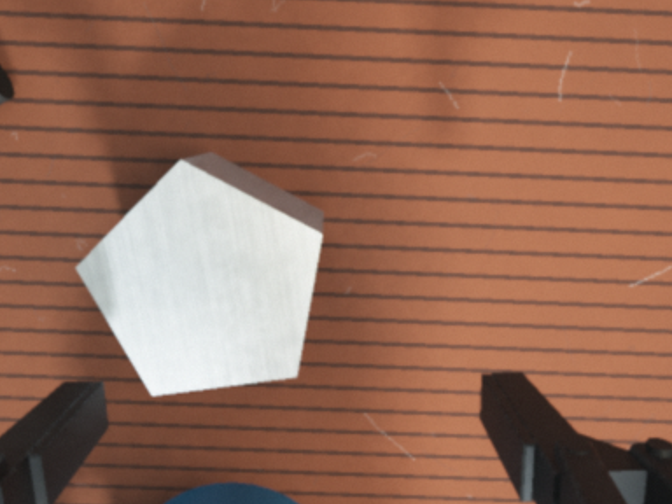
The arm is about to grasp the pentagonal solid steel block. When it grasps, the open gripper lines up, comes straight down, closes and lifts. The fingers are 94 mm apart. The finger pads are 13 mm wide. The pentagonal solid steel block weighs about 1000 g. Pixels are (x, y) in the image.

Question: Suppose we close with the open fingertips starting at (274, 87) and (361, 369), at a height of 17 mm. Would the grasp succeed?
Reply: No.
